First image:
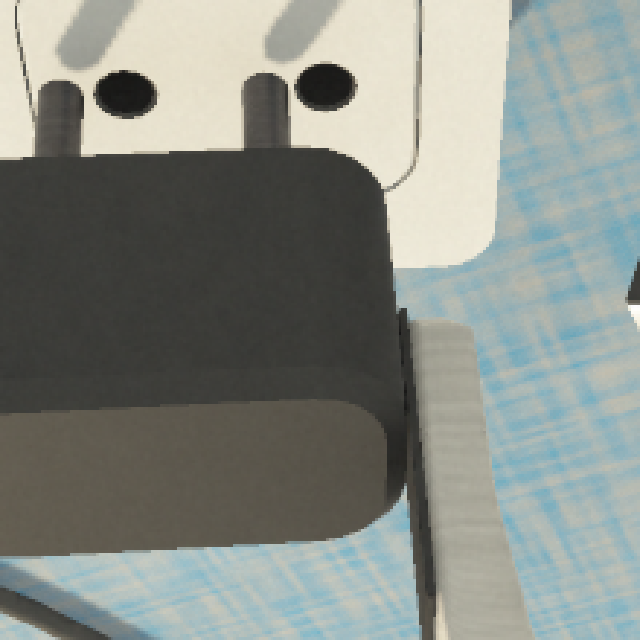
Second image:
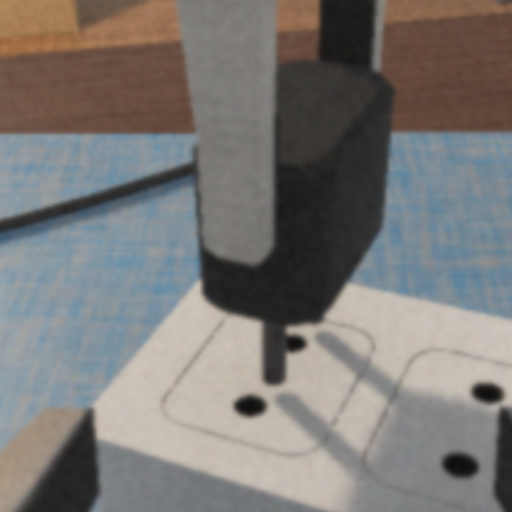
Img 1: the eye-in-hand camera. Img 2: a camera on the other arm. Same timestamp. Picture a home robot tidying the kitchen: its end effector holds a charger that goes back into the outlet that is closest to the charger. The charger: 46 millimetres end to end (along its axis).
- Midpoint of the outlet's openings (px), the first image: [226, 91]
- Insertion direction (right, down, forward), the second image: [0.03, 0.76, 0.65]
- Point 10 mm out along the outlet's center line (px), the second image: [271, 328]
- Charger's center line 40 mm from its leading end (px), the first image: [159, 421]
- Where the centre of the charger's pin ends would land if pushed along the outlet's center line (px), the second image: [294, 357]

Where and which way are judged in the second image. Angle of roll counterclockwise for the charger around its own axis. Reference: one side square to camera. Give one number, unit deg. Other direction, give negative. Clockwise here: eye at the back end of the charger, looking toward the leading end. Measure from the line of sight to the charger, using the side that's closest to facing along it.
-21
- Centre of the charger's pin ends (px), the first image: [163, 90]

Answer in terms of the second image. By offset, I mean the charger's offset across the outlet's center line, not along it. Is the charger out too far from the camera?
Yes

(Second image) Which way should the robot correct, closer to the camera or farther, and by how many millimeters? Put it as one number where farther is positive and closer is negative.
-4.5 mm
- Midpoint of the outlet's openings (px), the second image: [271, 373]
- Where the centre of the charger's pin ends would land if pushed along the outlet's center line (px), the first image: [163, 76]

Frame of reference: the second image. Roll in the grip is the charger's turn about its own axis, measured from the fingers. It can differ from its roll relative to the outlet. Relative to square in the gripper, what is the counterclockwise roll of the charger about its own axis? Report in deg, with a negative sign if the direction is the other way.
0
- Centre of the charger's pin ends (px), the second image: [294, 349]

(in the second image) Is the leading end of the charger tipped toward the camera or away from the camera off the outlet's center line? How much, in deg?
0°
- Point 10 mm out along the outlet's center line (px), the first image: [227, 163]

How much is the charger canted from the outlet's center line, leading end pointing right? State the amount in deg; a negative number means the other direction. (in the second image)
0
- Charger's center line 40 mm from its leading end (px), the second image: [297, 144]
